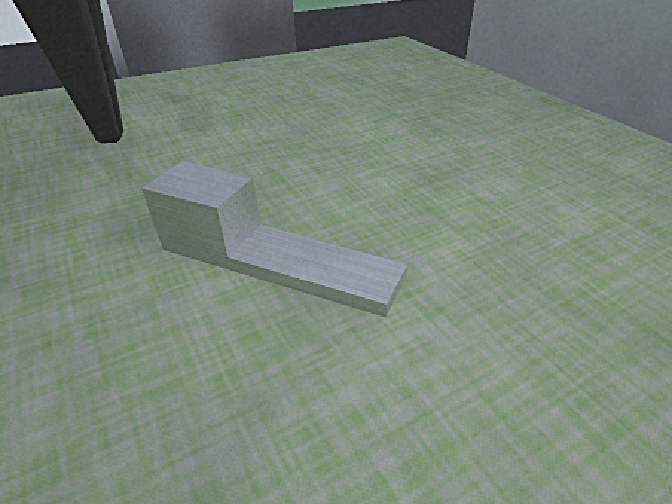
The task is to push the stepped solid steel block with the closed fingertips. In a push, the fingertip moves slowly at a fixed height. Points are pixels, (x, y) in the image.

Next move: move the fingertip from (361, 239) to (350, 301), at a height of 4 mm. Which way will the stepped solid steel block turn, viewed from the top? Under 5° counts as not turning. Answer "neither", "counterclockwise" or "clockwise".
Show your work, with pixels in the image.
In the image, it goes mostly down.
The center of mass is at (239, 230). Projected to the push's height, it's at (242, 246).
The push's line passes right of the center of mass.
Pushing down, right of the center of mass, turns it clockwise.
Answer: clockwise
